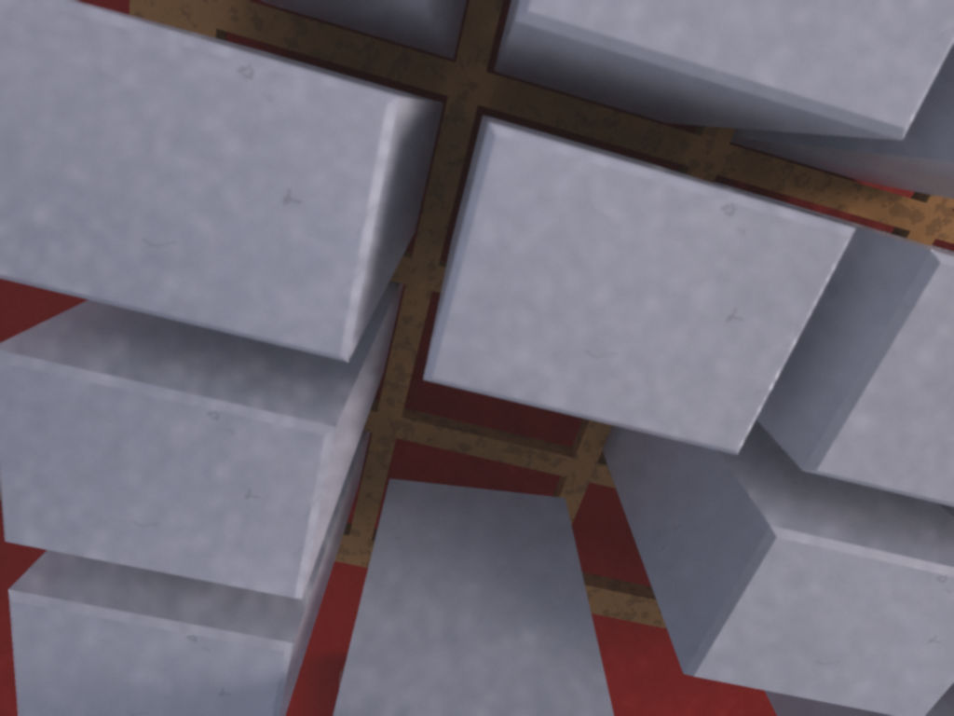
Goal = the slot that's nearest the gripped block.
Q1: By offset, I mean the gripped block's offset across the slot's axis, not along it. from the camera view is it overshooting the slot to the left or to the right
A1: to the right
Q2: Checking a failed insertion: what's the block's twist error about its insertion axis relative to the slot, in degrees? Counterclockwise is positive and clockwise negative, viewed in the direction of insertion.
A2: 7°
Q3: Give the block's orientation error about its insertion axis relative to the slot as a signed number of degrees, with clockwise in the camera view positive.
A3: -7°
